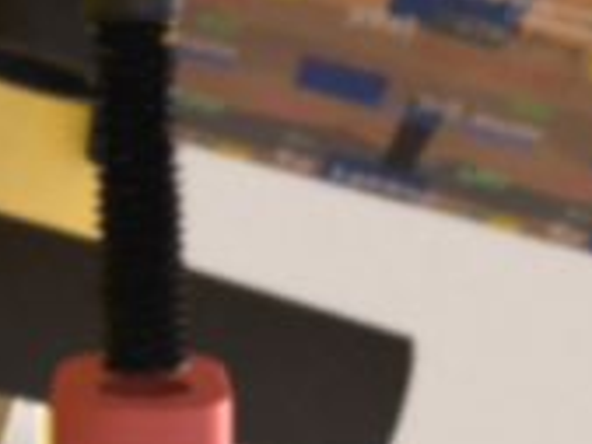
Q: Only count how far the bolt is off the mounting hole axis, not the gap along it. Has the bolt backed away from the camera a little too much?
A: Yes
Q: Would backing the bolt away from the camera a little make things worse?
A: Yes
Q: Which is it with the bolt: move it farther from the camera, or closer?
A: Move it closer to the camera, 4 mm.
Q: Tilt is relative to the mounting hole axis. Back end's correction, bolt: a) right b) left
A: a
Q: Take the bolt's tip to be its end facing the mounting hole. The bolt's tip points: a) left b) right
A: b
